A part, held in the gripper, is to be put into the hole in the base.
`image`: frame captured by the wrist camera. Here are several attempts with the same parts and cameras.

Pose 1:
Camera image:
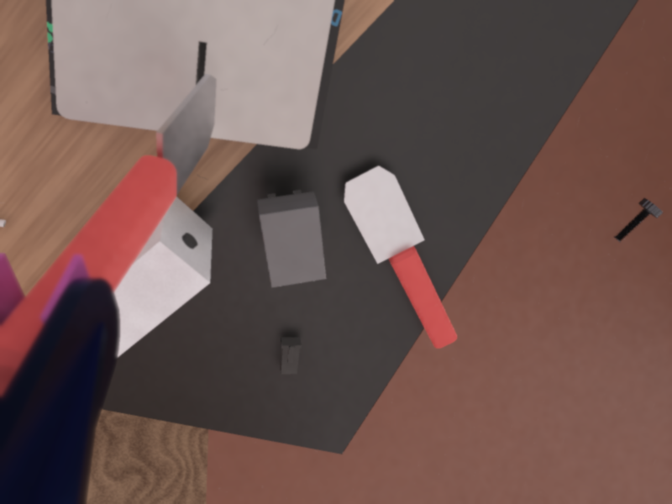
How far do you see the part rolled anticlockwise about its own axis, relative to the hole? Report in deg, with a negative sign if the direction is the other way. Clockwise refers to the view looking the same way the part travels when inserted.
+1

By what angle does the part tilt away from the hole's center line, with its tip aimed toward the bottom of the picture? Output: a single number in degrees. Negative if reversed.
-8

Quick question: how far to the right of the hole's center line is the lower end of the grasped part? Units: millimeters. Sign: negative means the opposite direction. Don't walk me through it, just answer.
+4.6

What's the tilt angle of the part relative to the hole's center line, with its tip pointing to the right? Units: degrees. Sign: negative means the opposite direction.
+17

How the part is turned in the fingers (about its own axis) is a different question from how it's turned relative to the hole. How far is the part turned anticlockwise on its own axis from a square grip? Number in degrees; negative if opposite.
-9
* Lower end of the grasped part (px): (214, 102)
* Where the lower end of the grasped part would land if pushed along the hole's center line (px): (214, 95)
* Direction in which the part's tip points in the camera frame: [0.14, -0.62, 0.77]

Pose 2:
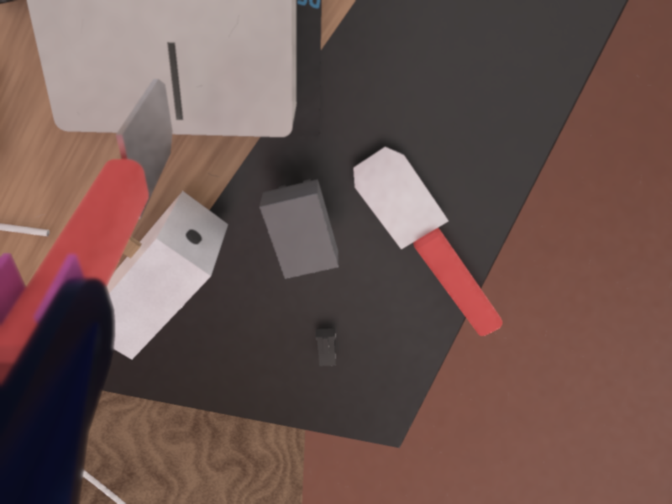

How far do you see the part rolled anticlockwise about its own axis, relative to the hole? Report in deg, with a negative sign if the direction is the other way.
0

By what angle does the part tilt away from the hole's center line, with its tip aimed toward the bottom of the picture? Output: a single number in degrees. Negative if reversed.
-7

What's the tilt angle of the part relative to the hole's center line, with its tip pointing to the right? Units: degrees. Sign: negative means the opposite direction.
0

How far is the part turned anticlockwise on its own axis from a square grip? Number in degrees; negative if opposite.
0
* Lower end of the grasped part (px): (167, 108)
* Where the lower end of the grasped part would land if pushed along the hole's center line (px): (176, 97)
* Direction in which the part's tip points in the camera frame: [-0.02, -0.61, 0.79]

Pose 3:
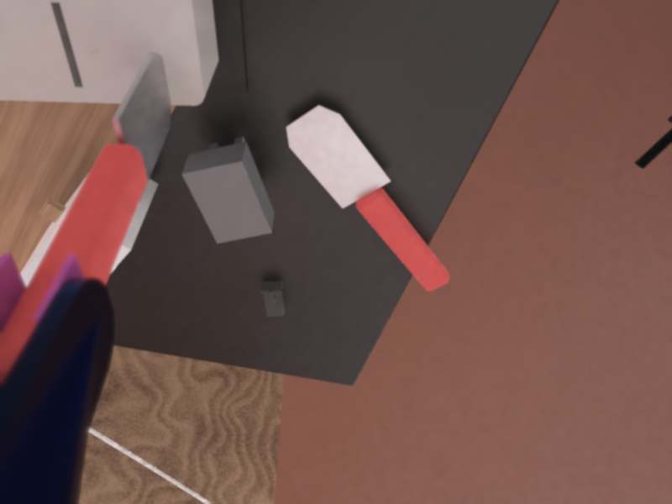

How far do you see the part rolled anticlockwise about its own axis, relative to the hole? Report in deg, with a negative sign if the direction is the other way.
0

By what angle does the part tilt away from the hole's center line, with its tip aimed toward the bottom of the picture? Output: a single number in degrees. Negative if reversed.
-2

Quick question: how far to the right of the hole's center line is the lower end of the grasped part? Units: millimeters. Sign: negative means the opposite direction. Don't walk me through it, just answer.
+29.6

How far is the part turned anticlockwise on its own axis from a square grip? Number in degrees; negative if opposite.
0
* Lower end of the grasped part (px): (165, 80)
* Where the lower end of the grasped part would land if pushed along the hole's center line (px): (166, 78)
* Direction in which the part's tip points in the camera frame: [-0.01, -0.69, 0.73]
